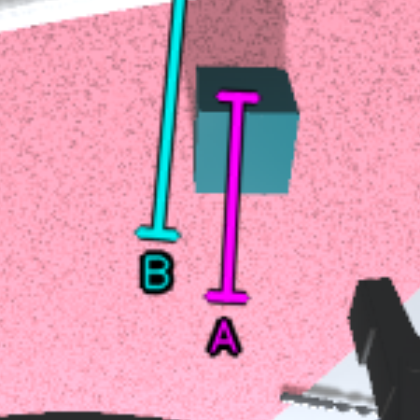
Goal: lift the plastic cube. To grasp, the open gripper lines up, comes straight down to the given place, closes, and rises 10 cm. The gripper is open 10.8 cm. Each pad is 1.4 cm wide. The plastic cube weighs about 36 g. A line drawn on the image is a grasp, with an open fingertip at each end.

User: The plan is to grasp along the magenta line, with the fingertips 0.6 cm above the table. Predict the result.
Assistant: A finger hits the plastic cube on the way in.
